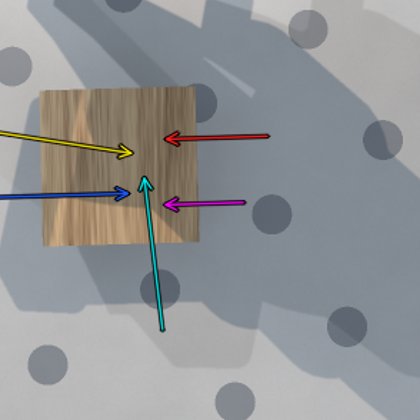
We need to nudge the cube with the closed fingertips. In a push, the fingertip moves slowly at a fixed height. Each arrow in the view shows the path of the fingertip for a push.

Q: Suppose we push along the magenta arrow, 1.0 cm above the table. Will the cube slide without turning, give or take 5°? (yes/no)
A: no
